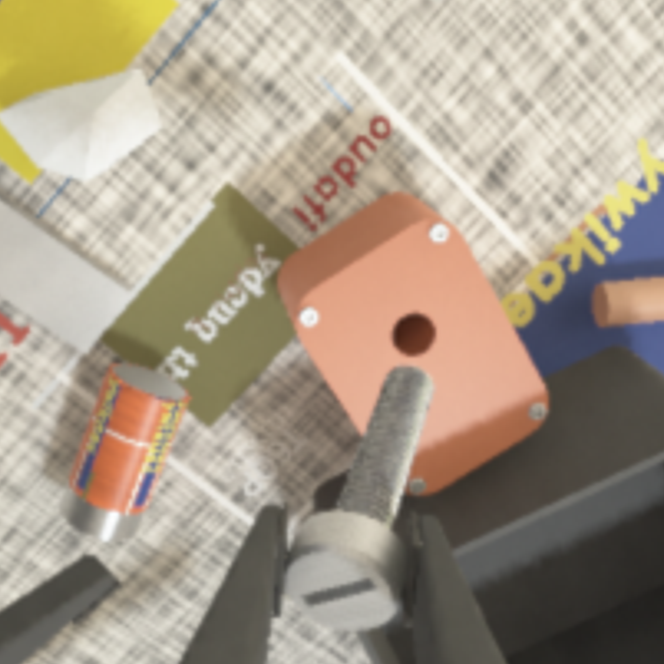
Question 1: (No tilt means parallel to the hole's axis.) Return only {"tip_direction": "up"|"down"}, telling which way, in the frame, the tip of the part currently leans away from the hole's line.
{"tip_direction": "up"}
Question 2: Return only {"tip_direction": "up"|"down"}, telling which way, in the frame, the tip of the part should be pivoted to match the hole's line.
{"tip_direction": "down"}
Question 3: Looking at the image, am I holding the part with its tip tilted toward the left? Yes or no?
No
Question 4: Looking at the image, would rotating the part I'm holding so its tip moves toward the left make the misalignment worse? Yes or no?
No
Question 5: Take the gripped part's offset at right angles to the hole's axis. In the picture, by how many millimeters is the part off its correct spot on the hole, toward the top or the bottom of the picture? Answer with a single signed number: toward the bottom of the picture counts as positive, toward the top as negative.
-5 mm
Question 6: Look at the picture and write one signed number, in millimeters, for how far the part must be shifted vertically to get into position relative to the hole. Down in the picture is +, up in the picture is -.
+5 mm
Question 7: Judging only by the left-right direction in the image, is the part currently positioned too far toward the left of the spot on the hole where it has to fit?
Yes
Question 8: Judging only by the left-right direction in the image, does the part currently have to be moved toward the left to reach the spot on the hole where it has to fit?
No
